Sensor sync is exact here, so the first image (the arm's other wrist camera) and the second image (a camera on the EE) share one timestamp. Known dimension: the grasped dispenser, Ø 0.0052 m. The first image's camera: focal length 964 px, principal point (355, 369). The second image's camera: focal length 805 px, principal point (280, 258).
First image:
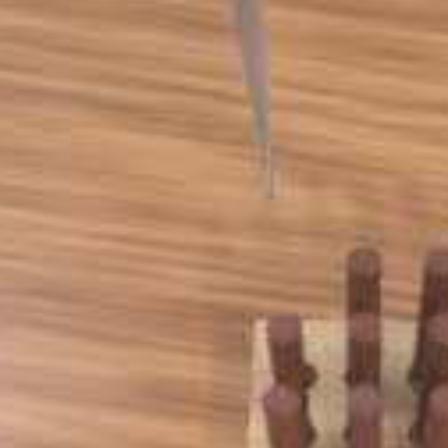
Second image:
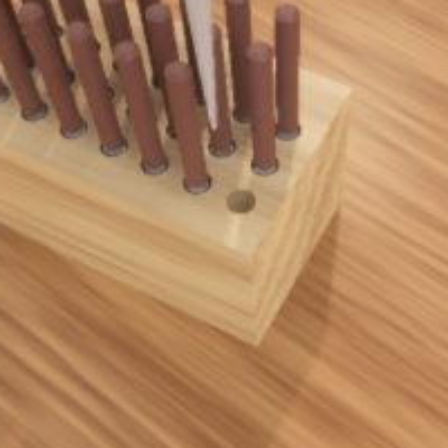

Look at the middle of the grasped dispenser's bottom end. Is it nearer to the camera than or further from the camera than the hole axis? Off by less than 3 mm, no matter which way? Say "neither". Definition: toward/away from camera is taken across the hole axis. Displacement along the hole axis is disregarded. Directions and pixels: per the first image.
further
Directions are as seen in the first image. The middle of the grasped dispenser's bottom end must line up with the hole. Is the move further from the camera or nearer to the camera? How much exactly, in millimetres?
10.3 mm nearer
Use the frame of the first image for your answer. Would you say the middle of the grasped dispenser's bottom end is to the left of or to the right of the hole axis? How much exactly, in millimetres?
1.0 mm left
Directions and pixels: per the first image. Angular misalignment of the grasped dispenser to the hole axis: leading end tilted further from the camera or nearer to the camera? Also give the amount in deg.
1° nearer
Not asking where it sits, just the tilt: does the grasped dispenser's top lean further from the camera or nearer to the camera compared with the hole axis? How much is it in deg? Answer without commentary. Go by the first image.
1° further
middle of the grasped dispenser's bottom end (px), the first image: (272, 197)
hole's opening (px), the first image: (299, 376)
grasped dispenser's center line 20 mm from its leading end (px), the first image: (260, 102)
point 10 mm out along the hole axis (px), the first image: (296, 349)
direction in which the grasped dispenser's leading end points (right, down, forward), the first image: [0.01, 0.48, 0.88]
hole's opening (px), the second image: (240, 201)
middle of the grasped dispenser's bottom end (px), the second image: (213, 127)
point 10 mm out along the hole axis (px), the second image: (238, 176)
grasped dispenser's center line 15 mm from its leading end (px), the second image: (206, 70)
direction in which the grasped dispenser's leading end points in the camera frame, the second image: [0.01, 0.48, 0.88]
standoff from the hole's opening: 39.6 mm
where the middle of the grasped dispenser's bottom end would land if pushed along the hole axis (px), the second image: (228, 238)
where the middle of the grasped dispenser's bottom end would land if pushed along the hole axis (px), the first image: (288, 329)
